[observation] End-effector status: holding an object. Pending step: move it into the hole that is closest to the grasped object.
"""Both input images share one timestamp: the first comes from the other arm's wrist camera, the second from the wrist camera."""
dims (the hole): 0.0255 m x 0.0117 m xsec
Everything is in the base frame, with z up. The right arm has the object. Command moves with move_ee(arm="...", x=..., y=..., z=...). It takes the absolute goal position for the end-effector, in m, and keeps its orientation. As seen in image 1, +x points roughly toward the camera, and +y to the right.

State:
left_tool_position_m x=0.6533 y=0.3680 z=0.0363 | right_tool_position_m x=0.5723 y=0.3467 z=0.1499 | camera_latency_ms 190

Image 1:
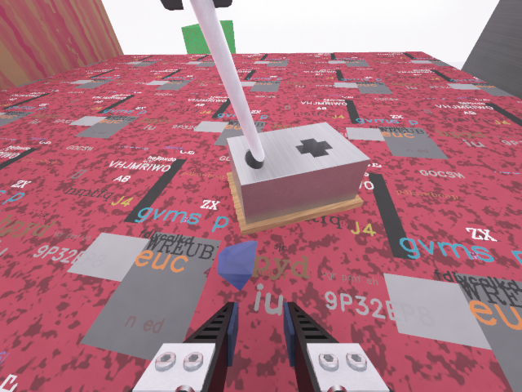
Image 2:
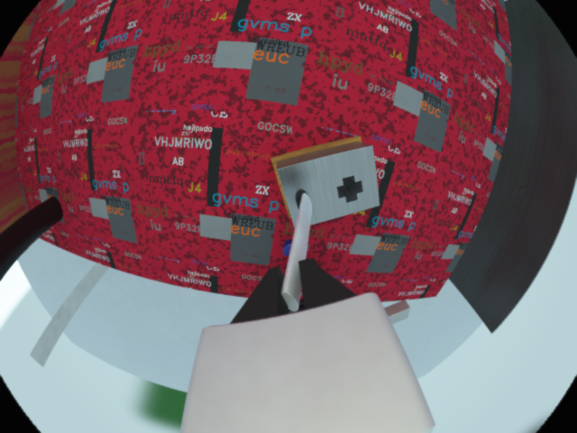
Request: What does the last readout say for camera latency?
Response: 190 ms
